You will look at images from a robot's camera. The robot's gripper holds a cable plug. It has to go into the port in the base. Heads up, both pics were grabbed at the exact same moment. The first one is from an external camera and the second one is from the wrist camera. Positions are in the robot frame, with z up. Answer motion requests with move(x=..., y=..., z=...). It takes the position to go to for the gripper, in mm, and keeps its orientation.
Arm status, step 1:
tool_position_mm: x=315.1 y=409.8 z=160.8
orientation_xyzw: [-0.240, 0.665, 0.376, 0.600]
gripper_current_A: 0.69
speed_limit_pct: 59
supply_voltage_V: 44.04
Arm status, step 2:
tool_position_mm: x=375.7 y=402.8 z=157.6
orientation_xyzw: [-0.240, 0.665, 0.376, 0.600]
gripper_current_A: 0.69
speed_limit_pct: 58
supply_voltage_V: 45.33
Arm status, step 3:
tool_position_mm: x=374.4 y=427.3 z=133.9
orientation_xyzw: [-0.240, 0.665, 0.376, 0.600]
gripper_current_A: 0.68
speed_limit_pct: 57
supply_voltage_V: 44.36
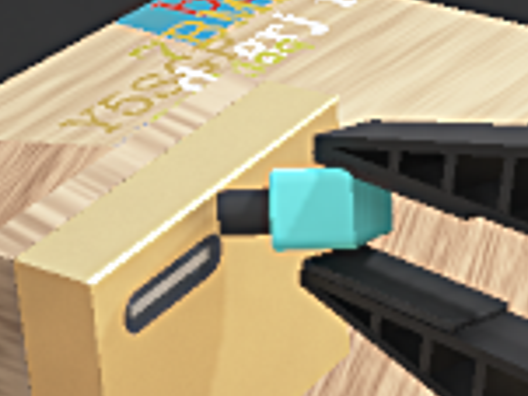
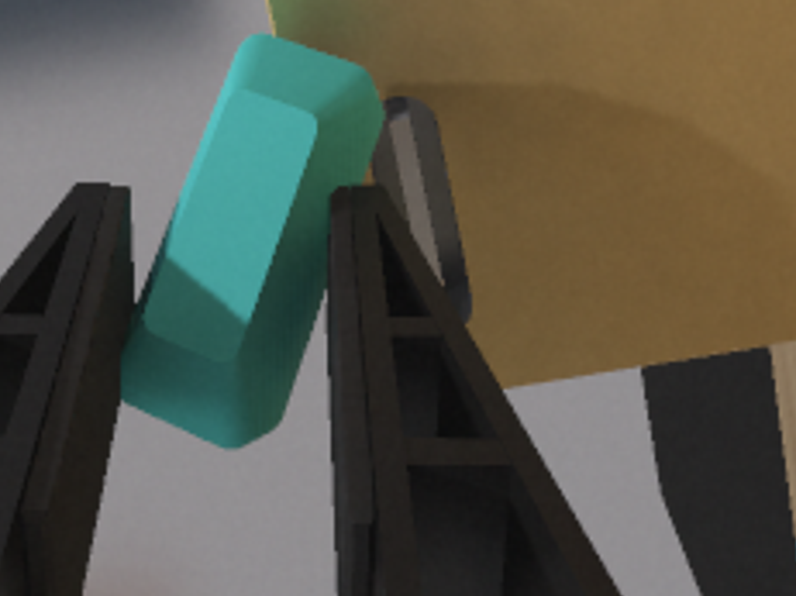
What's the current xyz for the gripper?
x=374.4 y=427.3 z=133.9
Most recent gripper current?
0.68 A
